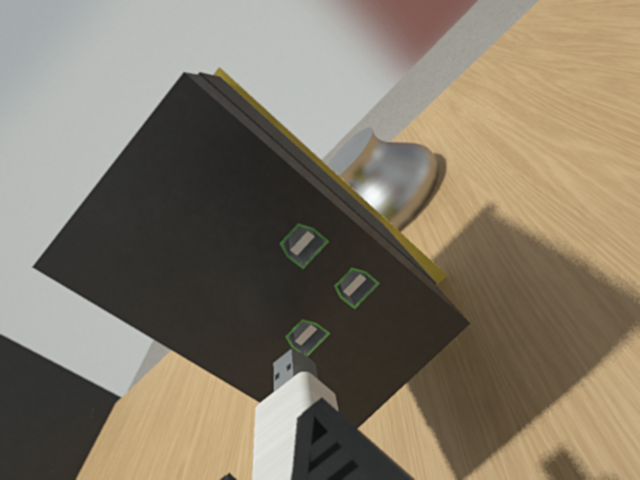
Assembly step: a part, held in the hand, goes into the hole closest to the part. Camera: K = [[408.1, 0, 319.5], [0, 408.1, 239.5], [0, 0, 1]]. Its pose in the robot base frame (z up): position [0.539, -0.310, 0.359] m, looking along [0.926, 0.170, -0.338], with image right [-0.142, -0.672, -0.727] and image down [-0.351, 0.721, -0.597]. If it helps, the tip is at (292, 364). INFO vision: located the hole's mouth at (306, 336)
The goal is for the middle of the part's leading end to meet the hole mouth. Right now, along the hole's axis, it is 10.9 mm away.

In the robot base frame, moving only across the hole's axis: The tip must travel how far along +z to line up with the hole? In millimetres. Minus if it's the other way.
-3.3
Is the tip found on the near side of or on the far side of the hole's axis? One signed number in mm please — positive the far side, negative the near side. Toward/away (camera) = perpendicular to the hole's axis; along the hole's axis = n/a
-0.6
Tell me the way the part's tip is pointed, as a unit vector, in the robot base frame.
[1.00, -0.04, 0.00]
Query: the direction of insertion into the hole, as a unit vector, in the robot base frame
[1.00, 0.00, 0.00]
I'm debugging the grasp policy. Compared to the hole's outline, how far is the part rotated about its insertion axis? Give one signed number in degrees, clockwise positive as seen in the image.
6°
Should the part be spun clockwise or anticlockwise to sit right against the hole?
anticlockwise
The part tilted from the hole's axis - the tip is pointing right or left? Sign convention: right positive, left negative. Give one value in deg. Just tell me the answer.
+2
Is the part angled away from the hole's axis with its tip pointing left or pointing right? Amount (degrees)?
2° right
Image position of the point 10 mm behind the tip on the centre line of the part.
(295, 394)
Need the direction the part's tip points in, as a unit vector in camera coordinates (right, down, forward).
[-0.11, -0.38, 0.92]
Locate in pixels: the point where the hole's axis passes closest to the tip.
(311, 362)
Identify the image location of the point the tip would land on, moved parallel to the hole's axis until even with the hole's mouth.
(289, 337)
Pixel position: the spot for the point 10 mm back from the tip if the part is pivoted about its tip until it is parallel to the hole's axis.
(296, 393)
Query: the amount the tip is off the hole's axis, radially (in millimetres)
4.4
